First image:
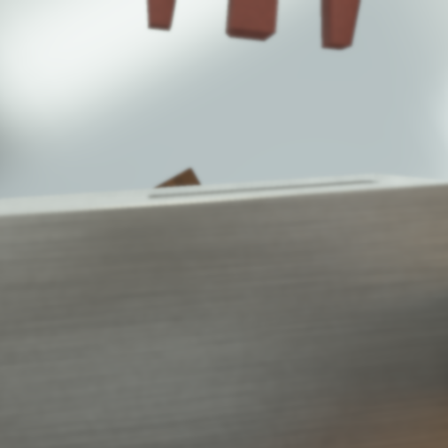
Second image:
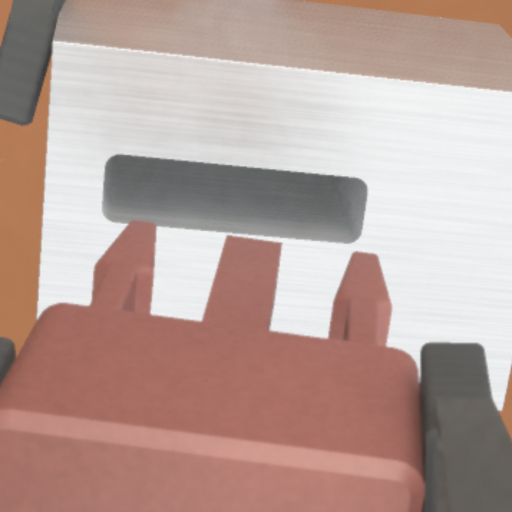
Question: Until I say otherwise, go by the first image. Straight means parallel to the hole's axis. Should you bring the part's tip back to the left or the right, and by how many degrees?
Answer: The right, 8°

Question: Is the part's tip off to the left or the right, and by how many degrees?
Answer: The left, 8°

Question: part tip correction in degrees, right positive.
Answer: 8
